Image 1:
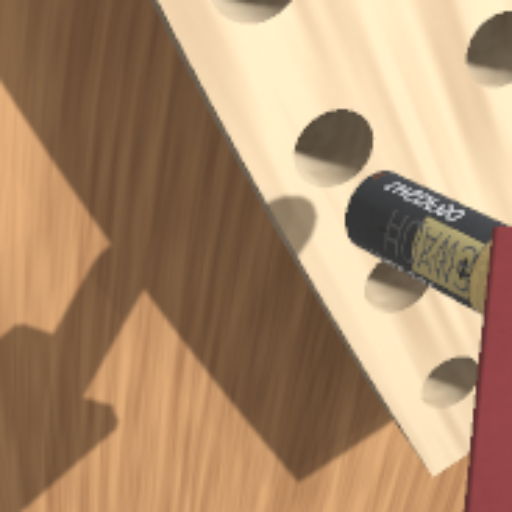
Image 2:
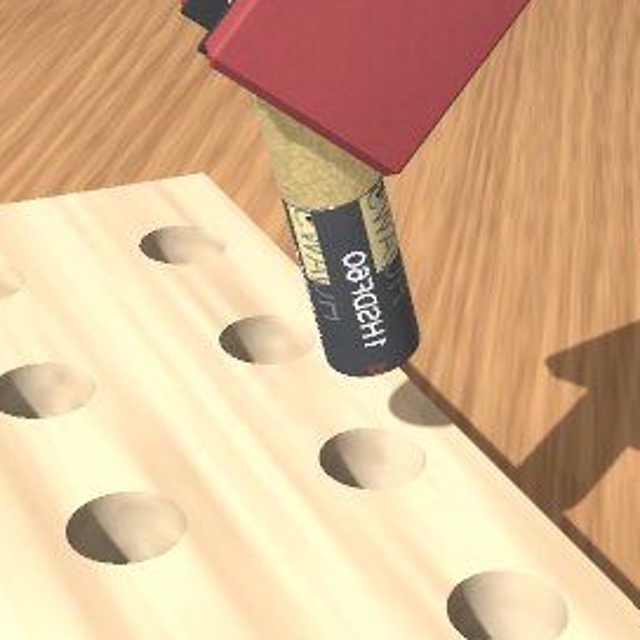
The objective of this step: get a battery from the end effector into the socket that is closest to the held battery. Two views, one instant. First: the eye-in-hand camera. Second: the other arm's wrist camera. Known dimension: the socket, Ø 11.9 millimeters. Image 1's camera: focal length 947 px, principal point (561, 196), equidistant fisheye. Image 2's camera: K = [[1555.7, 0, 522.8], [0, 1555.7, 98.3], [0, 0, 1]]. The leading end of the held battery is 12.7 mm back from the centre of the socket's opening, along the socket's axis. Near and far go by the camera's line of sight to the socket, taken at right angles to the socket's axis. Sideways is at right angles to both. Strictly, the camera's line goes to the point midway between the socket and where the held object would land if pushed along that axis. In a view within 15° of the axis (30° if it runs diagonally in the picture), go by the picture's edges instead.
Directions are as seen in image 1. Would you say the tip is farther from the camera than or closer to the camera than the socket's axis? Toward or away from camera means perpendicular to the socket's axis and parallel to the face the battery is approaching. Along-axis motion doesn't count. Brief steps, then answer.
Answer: Image 1: tip at (375, 209), socket at (334, 149)
Image 2: tip at (373, 347), socket at (372, 457)
Let g be the gap along the axis, d the offset away from image 1's camera, and s the offset to the right in image 1
s ≈ -0.9 mm
In image 1 it looks 9.2 mm out along the axis: 0.59 g + 0.81 d = 9.2
In image 2 it looks 11.7 mm out along the axis: 0.82 g + 0.43 d - 0.37 s = 11.7
Solving: g = 12.8 mm, d = 2.0 mm
=> farther
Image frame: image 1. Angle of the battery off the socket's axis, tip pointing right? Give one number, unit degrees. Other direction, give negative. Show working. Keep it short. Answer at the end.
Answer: Tip at (375, 209)
10 mm back along its center line: (428, 236)
If it were straight, that would be at (409, 251)
The difference has a component of 23.7 px right
At about 8.3 px/mm, that's 23.7 / 8.3 = 2.9 mm
Its rear end leans asin(2.9 / 10) = 17° that way, so its tip points left
=> -17
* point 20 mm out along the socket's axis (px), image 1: (397, 224)
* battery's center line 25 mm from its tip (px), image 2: (324, 156)
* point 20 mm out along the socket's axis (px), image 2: (383, 298)
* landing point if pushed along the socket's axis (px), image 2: (367, 446)
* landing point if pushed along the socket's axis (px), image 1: (337, 162)
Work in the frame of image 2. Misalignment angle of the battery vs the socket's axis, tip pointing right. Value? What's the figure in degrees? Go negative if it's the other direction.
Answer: 14
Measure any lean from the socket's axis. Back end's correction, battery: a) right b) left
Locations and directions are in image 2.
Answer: a
